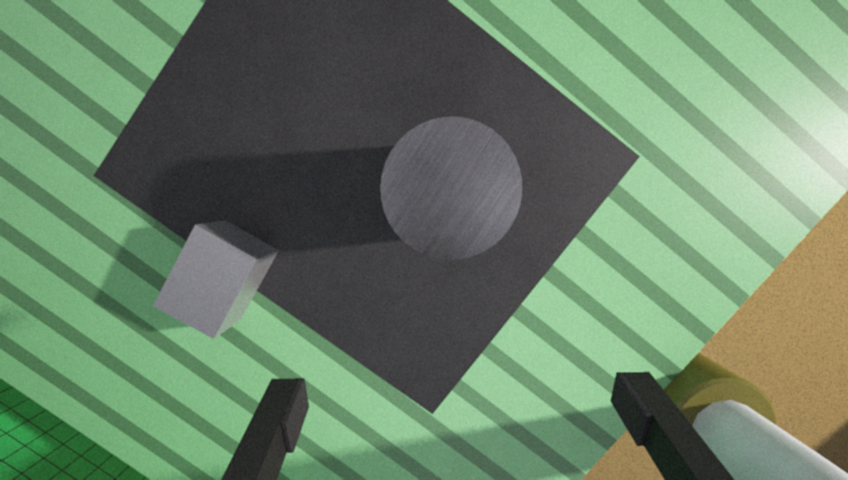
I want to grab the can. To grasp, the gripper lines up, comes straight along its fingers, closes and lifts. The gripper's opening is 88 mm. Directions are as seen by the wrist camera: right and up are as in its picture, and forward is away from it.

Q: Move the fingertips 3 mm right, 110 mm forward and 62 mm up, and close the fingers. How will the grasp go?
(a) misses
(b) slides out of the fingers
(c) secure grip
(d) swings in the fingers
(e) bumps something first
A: c

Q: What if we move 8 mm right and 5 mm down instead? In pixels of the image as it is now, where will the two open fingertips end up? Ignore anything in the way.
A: [336, 408] and [640, 402]

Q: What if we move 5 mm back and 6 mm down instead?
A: [302, 419] and [620, 413]

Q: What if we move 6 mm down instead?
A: [307, 413] and [612, 407]

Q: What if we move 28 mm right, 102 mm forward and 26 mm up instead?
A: [413, 272] and [573, 269]

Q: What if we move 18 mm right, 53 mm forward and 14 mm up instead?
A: [387, 309] and [594, 306]

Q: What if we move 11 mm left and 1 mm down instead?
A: [268, 395] and [573, 390]

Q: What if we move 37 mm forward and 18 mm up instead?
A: [336, 305] and [565, 301]

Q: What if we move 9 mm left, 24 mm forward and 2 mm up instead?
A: [303, 359] and [554, 355]
